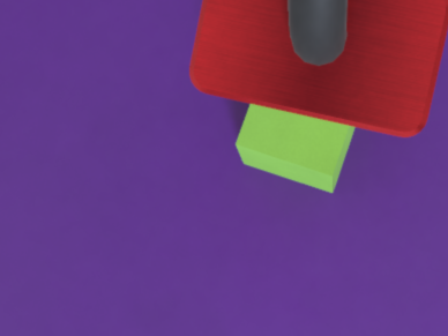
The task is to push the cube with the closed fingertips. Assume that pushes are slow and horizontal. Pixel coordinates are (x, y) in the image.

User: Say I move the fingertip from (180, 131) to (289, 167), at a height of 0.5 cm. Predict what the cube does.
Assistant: It slides, and turns counterclockwise by about 40° (seen from above).
